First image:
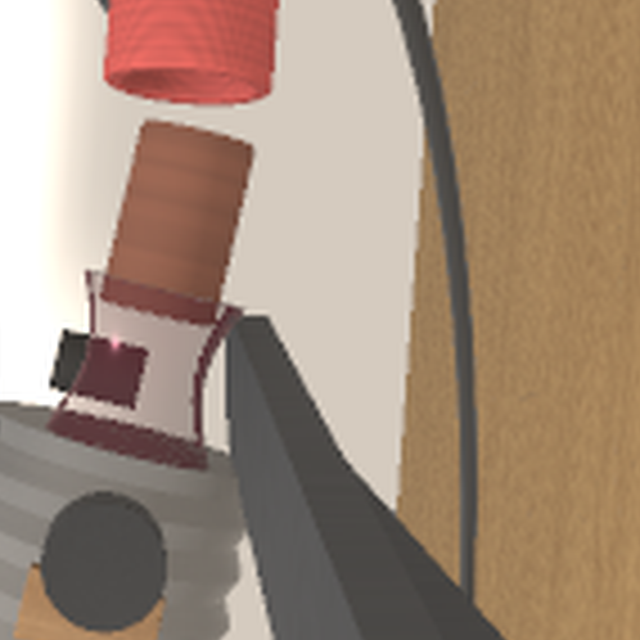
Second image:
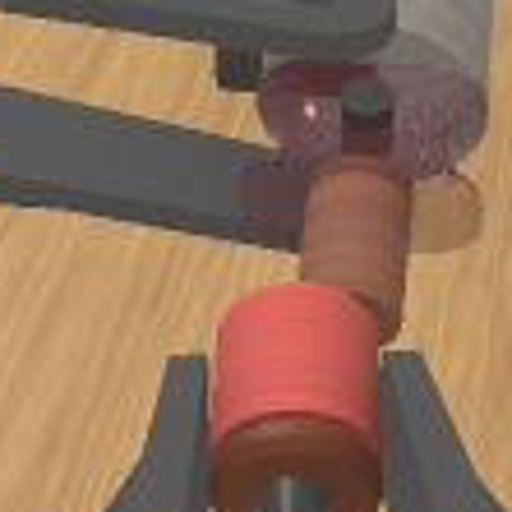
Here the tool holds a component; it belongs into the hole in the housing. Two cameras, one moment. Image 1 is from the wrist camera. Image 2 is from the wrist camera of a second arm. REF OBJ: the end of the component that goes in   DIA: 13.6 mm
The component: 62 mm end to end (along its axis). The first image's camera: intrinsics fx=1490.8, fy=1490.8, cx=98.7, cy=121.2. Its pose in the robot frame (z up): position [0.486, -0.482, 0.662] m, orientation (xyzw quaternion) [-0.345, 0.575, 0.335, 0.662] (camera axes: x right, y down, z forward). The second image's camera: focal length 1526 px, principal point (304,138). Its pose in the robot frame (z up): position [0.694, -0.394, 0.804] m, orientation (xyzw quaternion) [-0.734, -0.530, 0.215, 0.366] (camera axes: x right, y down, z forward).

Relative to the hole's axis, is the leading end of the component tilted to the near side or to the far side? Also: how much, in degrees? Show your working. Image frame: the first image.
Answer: If it were straight, the component would be seen about 79° from end-on
It's seen about 85° from end-on
Its rear end leans 85 - 79 = 6° to the far side, so its leading end points to the near side
Answer: near side, 6 deg
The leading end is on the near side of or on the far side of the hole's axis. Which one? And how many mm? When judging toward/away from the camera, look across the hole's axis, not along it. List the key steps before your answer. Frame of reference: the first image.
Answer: The first image: leading end at (199,133), hole at (187,87)
The second image: leading end at (346,323), hole at (297,336)
Let g be the gap along the axis, d the offset away from the first image's camera, and s the offset to the right in the first image
s ≈ 1.8 mm
In the first image it looks 5.3 mm out along the axis: 0.97 g + 0.22 d = 5.3
In the second image it looks 5.9 mm across the axis (right is positive): 1.0 d - 0.02 s = 5.9
Solving: g = 4.1 mm, d = 5.9 mm
Answer: far side, 5.9 mm
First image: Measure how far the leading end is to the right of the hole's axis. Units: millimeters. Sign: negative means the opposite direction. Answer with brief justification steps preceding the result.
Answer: Leading end at (199,133), hole at (187,87)
Gap along the axis ≈ 4.0 mm
Pushed straight in, it lands at (202,99)
Its miss has a component of 15.7 px right
Scale that way ≈ 8.72 px/mm
Offset = 15.7 / 8.72 = 1.8 mm
Answer: 1.8
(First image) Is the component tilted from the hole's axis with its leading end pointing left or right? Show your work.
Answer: Leading end at (199,133)
50 mm back along its center line: (97,560)
If it were straight, that would be at (163,579)
The difference has a component of 67.7 px left
At about 8.98 px/mm, that's 67.7 / 8.98 = 7.5 mm
Its rear end leans asin(7.5 / 50) = 9° that way, so its leading end points right
Answer: right
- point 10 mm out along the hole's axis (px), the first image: (180,174)
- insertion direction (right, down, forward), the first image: [0.09, -0.98, 0.20]
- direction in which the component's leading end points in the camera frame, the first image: [0.24, -0.97, 0.09]
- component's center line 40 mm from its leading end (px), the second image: (373,87)
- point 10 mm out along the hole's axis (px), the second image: (298,276)
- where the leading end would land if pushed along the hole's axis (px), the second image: (346,348)
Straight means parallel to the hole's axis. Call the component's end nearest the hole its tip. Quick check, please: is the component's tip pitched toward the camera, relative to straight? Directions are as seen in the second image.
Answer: No
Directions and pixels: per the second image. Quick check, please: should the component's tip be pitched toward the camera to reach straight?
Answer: Yes
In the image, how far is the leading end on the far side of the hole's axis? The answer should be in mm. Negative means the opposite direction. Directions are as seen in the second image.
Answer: 2.0
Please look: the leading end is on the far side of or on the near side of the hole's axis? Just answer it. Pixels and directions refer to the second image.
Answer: far side
